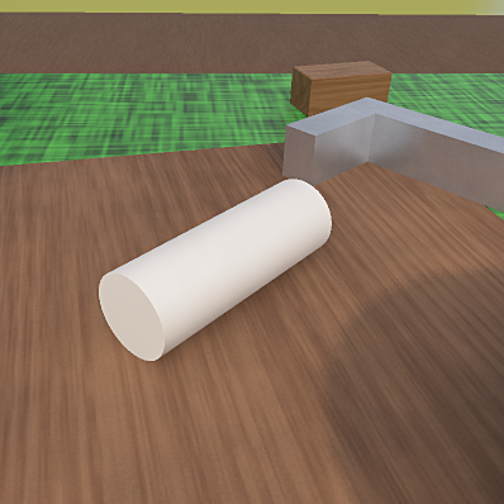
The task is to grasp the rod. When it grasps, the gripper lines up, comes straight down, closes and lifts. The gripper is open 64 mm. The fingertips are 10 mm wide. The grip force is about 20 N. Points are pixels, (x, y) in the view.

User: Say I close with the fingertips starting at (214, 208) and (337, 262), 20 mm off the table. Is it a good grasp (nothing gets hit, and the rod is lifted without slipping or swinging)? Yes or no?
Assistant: Yes
